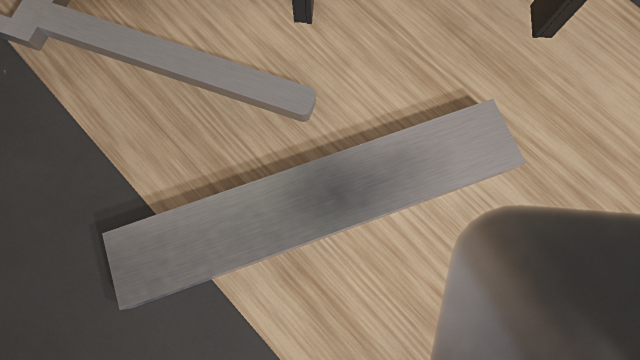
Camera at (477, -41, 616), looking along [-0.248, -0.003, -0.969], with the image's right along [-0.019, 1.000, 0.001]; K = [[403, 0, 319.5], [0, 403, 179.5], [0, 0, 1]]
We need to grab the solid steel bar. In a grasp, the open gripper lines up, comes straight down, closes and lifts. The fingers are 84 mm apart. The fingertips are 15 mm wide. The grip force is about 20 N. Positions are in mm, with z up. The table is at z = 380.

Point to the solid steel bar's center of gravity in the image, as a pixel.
(318, 199)
